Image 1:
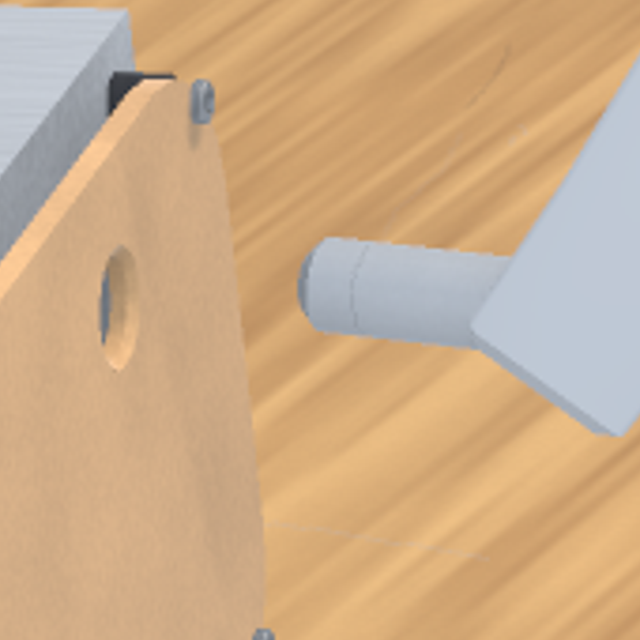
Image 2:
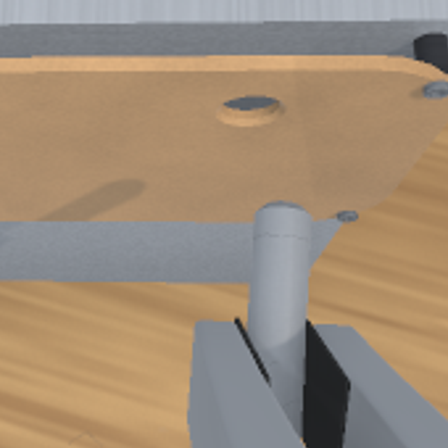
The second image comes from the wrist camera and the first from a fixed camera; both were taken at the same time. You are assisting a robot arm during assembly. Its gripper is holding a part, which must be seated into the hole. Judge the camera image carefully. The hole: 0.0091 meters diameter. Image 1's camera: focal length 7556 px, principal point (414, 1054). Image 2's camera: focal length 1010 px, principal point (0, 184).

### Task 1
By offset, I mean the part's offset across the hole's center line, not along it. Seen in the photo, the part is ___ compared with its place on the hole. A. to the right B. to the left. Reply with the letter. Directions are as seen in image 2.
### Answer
A

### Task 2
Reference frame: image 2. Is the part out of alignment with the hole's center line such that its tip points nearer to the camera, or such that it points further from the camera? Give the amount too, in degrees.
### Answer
0°

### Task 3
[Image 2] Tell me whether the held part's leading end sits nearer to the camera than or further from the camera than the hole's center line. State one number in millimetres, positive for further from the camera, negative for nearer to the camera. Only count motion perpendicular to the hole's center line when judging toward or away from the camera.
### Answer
-1

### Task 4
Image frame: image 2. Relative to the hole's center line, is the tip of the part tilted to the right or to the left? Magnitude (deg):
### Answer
right, 7°
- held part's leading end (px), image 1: (309, 282)
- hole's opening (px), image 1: (119, 307)
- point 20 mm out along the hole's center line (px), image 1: (338, 315)
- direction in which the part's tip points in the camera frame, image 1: [-0.92, -0.14, 0.36]
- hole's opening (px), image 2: (250, 111)
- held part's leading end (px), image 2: (283, 207)
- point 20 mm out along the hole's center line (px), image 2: (257, 232)
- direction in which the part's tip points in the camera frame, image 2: [0.15, -0.93, 0.33]
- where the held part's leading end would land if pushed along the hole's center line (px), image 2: (276, 108)
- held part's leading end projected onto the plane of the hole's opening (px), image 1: (131, 276)
